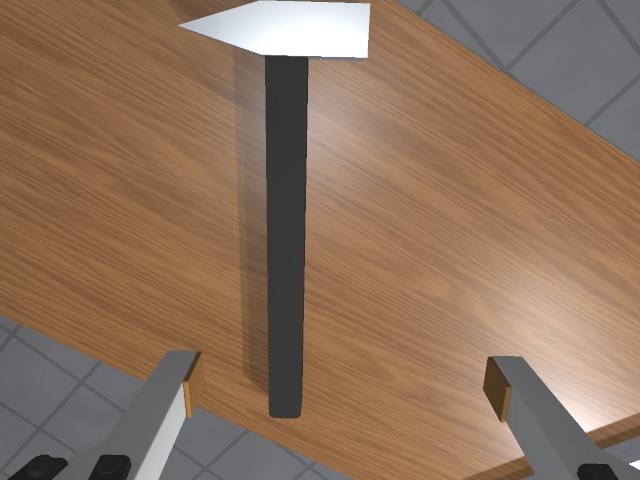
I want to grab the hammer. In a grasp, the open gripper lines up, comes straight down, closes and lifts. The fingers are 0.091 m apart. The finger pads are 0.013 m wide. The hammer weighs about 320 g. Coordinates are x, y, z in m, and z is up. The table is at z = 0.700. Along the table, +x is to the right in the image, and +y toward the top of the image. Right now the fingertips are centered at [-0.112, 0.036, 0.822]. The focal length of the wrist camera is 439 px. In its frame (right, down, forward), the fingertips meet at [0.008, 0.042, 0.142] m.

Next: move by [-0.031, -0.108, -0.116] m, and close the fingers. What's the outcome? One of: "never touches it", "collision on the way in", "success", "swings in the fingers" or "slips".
swings in the fingers

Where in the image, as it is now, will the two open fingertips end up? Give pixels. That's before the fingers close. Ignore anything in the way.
[217, 404] and [356, 406]

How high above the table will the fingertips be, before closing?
0.007 m
